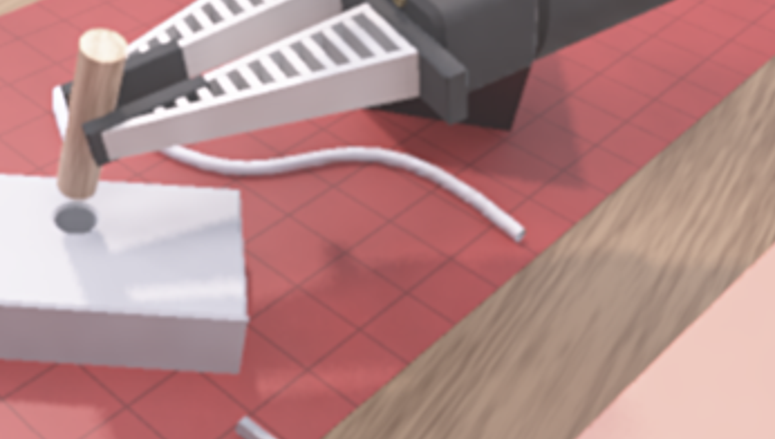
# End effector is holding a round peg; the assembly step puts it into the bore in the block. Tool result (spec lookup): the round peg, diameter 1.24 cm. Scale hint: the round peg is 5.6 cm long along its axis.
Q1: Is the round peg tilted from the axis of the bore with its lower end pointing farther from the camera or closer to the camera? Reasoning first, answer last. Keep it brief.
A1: Lower end at (77, 184)
50 mm back along its center line: (100, 61)
If it were straight, that would be at (80, 39)
The difference has a component of 18.1 px closer to the camera
At about 1.99 px/mm, that's 18.1 / 1.99 = 9.1 mm
Its upper end leans asin(9.1 / 50) = 10° that way, so its lower end points farther from the camera
Final answer: Farther

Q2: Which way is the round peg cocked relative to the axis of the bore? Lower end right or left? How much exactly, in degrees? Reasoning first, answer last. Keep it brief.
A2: Lower end at (77, 184)
50 mm back along its center line: (100, 61)
If it were straight, that would be at (80, 39)
The difference has a component of 20.3 px right
At about 3.76 px/mm, that's 20.3 / 3.76 = 5.4 mm
Its upper end leans asin(5.4 / 50) = 6° that way, so its lower end points left
Final answer: 6 degrees left
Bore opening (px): (75, 217)
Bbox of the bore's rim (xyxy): [54, 203, 97, 232]
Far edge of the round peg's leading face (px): (77, 169)
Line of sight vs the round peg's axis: 41 degrees
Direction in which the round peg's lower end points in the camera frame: [-0.17, 0.67, 0.73]
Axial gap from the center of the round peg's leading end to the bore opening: 13.2 mm
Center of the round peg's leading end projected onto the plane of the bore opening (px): (76, 218)
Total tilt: 12 degrees
